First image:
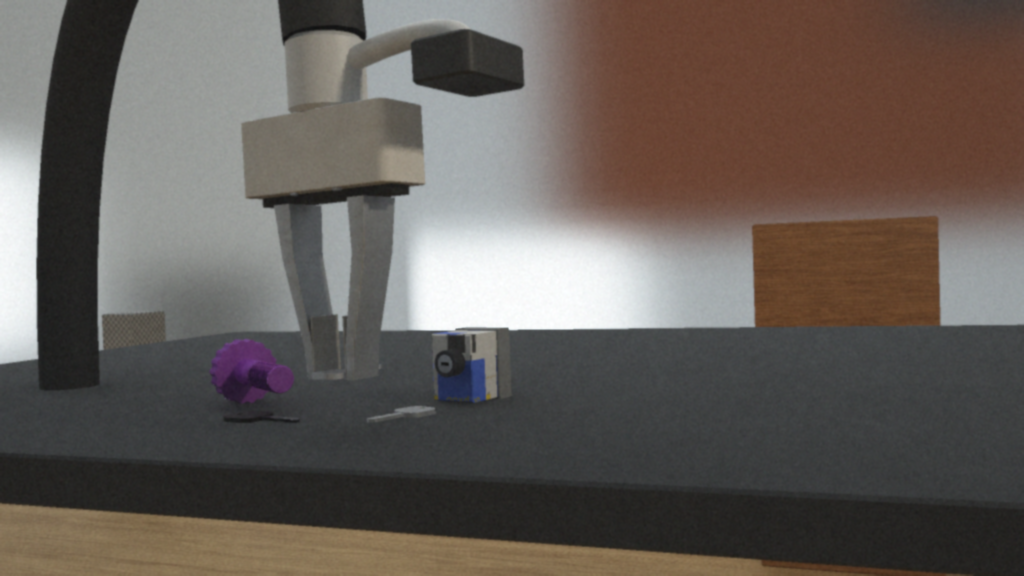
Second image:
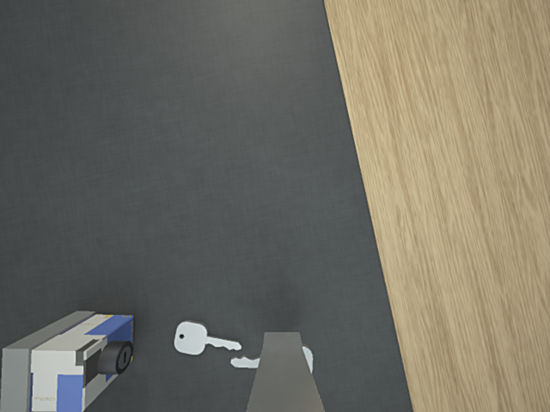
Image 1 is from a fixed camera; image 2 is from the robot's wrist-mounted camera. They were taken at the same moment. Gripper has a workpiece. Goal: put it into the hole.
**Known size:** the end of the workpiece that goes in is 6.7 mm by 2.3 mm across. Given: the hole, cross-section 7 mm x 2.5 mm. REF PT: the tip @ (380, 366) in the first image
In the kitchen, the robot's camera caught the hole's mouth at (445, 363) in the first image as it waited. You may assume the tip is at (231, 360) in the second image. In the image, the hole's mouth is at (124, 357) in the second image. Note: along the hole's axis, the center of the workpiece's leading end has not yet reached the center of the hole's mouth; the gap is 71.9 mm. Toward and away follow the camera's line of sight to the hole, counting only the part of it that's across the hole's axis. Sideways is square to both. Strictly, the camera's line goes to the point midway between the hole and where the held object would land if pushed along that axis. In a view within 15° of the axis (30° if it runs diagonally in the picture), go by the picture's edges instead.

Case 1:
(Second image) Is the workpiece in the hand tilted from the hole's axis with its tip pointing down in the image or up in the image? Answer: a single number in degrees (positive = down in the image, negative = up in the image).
-1

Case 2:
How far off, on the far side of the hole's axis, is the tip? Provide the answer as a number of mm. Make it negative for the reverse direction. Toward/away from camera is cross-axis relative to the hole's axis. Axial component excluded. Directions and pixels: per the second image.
-7.6

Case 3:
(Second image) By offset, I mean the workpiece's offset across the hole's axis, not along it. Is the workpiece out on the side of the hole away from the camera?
No

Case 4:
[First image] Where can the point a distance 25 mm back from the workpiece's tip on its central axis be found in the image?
(352, 371)

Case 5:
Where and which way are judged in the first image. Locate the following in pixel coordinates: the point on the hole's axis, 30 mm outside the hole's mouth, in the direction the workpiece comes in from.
(417, 369)

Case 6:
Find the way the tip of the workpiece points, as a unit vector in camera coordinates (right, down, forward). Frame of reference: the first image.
[0.56, -0.05, 0.82]

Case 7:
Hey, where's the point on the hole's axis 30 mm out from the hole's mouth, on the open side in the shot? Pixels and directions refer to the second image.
(170, 358)

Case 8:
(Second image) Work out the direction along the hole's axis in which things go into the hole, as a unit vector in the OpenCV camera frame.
[-1.00, -0.02, 0.00]

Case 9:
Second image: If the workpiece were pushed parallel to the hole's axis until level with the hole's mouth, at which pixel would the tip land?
(118, 358)

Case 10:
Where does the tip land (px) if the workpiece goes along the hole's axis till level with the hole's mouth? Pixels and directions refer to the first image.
(448, 354)
